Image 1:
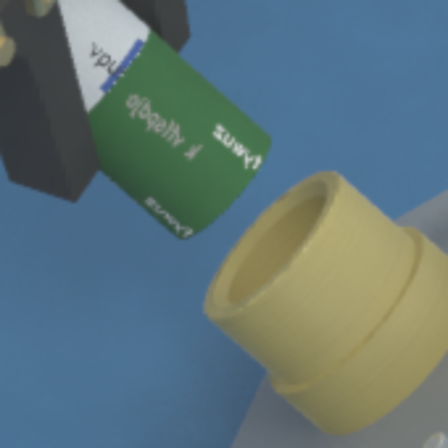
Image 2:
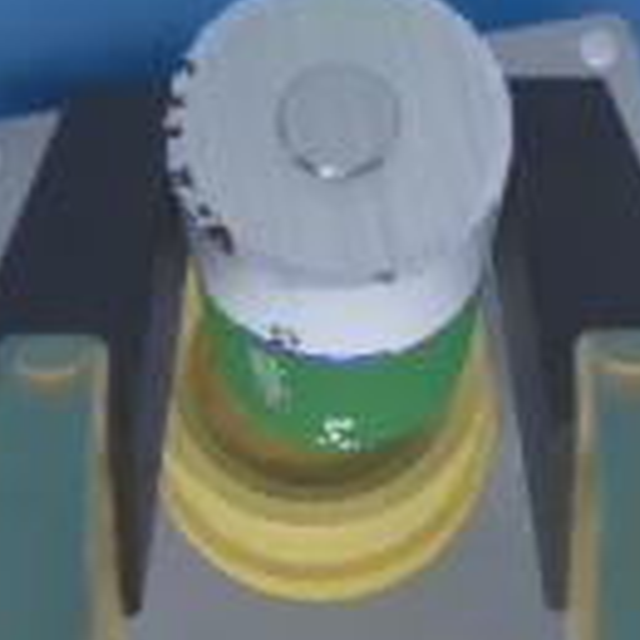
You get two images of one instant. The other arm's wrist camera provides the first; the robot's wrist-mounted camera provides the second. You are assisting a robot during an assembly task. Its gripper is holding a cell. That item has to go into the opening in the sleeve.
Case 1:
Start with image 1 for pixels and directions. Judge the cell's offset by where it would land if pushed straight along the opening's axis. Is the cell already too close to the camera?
No
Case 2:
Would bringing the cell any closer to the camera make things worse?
No
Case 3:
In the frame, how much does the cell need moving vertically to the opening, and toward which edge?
2.3 mm, toward the bottom edge
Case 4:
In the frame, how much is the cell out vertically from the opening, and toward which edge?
2.3 mm, toward the top edge
